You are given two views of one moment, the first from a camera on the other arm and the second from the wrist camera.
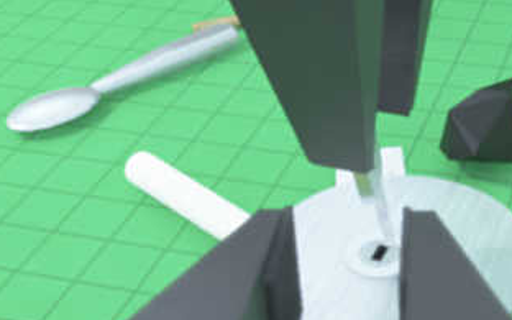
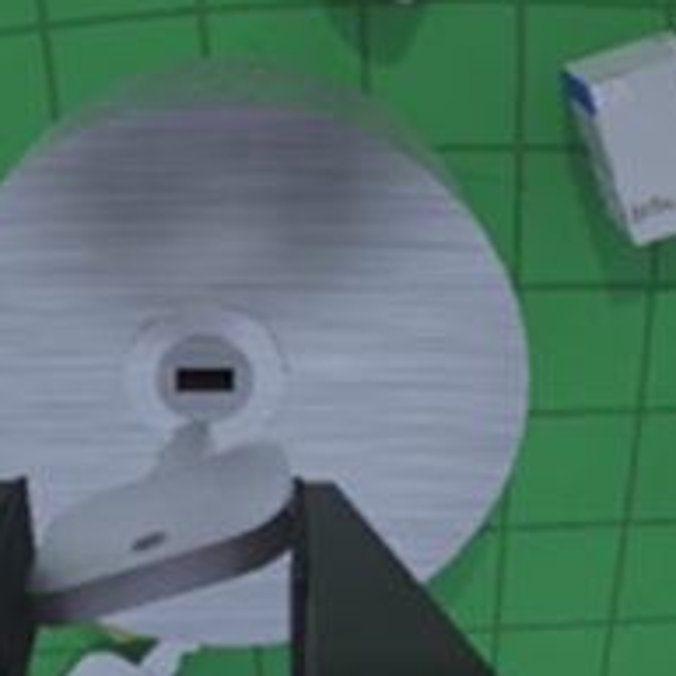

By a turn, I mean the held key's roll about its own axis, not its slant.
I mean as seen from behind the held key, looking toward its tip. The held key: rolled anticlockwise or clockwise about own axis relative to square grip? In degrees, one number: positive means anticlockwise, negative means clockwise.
18.6
